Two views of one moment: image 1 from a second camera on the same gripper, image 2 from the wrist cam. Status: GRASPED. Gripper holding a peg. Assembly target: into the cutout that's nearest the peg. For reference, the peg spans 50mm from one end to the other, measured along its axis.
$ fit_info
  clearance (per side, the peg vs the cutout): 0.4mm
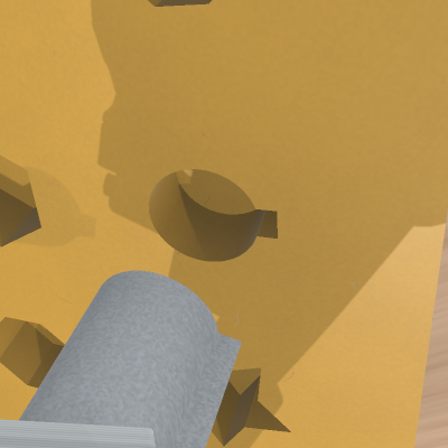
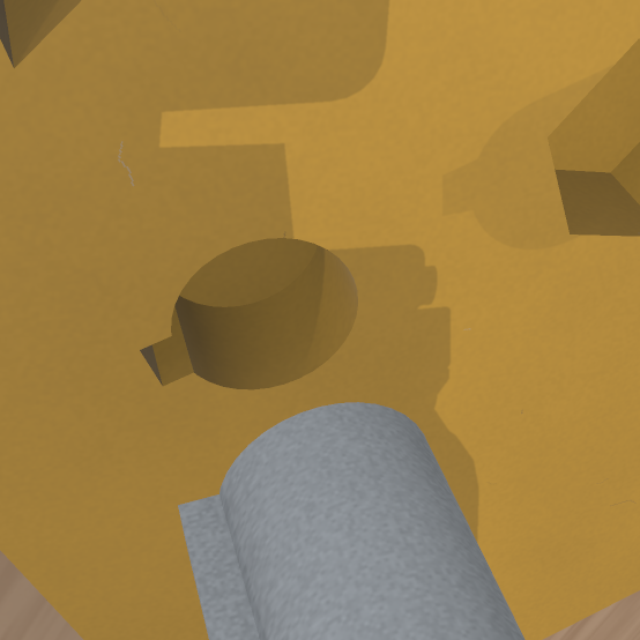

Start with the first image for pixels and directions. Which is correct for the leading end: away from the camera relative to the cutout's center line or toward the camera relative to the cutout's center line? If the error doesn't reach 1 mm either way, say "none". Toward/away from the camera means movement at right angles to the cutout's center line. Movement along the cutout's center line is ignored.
none
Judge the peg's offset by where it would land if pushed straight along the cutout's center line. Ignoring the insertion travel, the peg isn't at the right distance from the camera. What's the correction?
Bring it closer to the camera.
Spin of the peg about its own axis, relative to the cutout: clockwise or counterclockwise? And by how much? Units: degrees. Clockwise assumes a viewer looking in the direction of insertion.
clockwise, 15 degrees
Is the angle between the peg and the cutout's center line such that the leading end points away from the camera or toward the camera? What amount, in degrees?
0 degrees
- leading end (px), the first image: (155, 320)
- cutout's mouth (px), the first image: (201, 217)
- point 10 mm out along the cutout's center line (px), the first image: (184, 251)
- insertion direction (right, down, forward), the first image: [0.44, -0.55, 0.71]
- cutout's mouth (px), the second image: (267, 317)
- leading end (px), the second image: (327, 485)
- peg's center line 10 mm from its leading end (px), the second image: (360, 573)
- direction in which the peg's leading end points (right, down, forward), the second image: [-0.38, -0.58, 0.72]
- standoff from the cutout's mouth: 25.5 mm
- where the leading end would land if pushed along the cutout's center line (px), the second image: (261, 311)
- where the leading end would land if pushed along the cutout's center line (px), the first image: (204, 222)
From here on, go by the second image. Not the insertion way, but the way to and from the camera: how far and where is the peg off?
0.9 mm too close to the camera
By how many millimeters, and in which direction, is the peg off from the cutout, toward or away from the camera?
0.9 mm toward the camera
